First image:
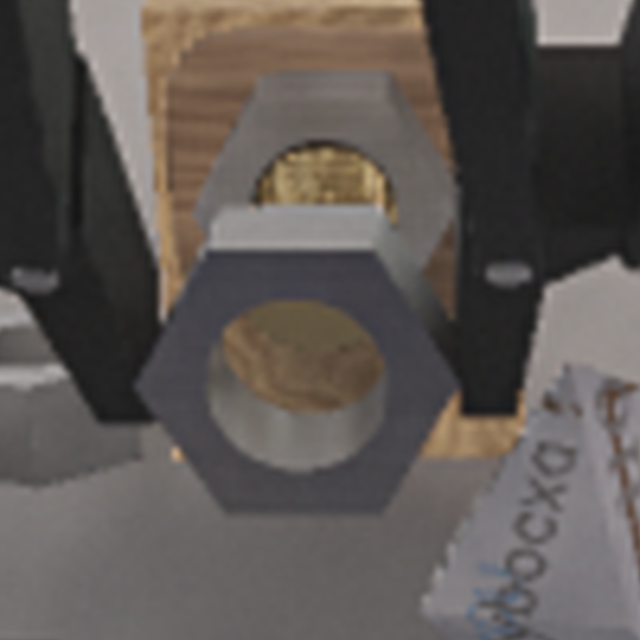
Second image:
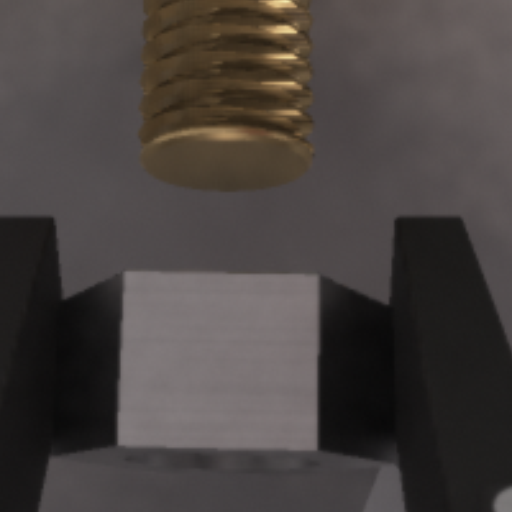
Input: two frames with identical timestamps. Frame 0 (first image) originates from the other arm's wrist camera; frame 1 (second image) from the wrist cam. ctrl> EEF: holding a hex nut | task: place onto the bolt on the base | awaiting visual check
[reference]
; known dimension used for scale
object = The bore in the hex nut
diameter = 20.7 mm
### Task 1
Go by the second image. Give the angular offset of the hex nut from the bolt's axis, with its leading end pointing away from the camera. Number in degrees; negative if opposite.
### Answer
0.0
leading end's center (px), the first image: [308, 334]

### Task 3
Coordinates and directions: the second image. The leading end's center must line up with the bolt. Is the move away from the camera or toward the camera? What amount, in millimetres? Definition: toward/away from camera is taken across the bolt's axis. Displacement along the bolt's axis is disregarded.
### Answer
1.3 mm toward
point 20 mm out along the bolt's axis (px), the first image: [304, 338]
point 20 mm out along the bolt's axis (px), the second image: [224, 346]
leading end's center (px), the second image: [226, 305]
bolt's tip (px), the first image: [313, 283]
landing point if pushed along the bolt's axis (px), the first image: [314, 293]
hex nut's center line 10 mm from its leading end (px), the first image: [301, 364]
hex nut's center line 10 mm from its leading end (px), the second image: [224, 397]

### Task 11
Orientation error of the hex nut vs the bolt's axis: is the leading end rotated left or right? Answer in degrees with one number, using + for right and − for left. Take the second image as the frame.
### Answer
1.0
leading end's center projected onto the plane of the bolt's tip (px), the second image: [227, 170]
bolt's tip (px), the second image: [226, 167]

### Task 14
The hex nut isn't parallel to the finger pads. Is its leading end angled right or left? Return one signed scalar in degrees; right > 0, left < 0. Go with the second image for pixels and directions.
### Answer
1.0
